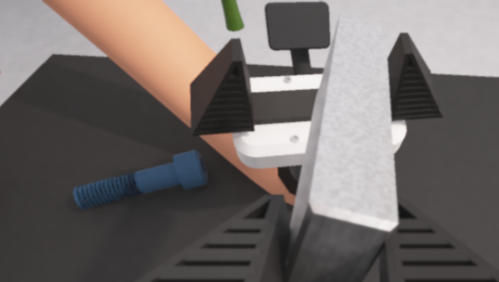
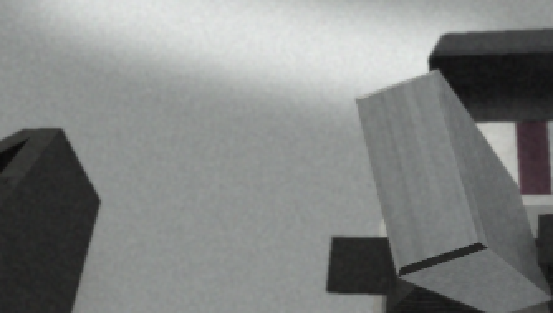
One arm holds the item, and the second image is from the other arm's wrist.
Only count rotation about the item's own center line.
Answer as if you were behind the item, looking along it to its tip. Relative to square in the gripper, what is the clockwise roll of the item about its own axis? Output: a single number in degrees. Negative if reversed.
18
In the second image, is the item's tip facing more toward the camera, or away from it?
Toward
